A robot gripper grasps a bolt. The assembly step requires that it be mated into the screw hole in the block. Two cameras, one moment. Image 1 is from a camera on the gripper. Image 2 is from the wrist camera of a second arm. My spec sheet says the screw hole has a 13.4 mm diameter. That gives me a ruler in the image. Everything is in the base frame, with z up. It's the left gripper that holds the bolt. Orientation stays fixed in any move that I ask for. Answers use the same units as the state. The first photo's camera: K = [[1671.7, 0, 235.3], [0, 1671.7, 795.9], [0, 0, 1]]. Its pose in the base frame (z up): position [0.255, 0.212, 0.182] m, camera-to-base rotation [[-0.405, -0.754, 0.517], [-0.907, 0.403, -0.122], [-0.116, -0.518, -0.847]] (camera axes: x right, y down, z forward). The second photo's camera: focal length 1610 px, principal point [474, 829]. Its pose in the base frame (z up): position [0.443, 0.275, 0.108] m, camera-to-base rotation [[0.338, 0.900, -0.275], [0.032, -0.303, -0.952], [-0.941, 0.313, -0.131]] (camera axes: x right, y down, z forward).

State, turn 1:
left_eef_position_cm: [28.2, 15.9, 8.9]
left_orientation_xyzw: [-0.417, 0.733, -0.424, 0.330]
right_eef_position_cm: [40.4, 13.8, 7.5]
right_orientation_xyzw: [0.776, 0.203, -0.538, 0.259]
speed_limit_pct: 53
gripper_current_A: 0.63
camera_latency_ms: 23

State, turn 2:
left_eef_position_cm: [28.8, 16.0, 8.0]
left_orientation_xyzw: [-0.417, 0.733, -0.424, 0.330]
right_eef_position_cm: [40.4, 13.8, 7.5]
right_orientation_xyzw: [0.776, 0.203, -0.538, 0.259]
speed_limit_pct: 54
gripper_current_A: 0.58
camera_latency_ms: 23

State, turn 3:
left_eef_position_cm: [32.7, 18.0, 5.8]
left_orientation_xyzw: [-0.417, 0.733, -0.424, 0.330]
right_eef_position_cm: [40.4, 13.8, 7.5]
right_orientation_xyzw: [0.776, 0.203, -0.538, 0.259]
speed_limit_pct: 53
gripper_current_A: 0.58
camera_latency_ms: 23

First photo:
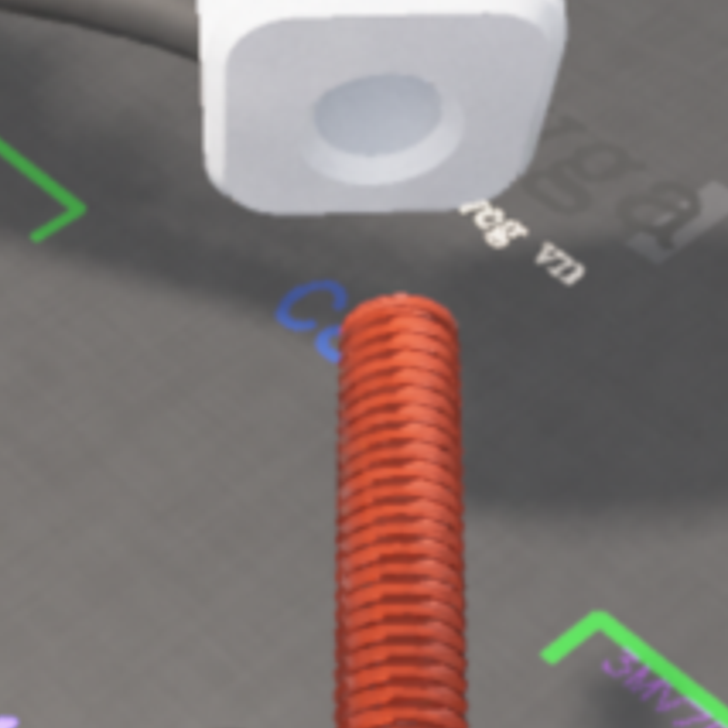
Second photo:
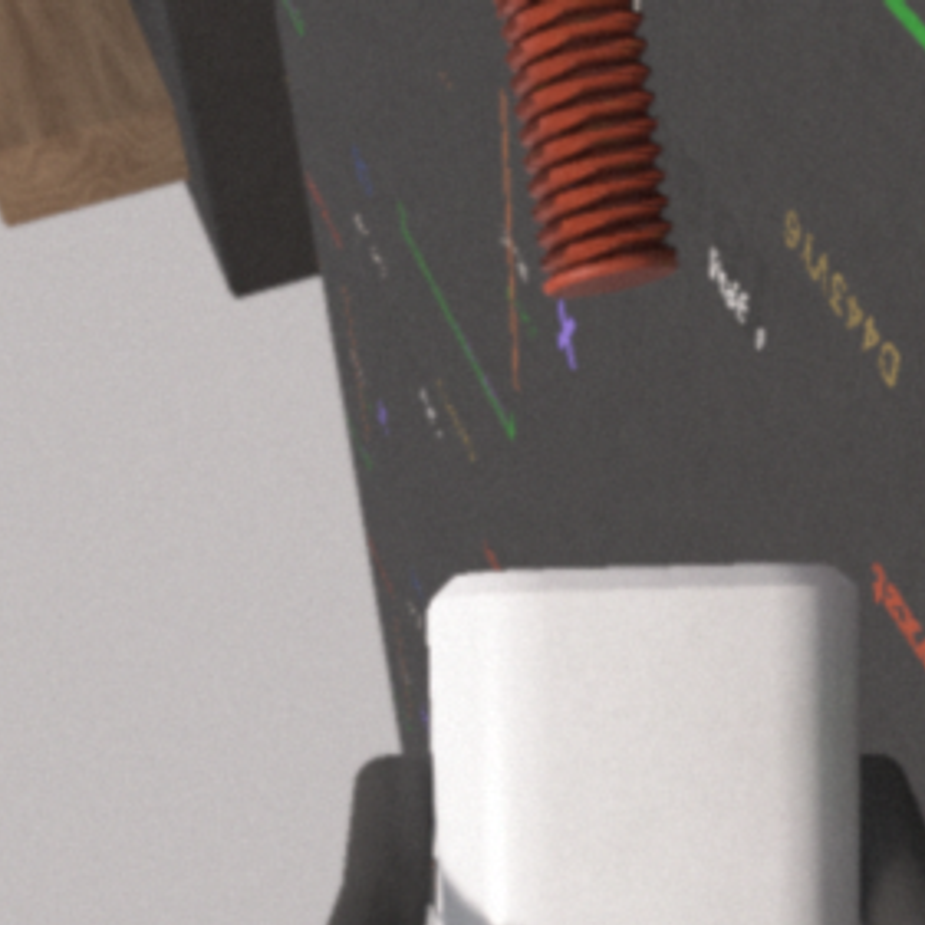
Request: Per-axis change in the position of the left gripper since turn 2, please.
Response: [3.9, 2.0, -2.2]
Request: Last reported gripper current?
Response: 0.58 A
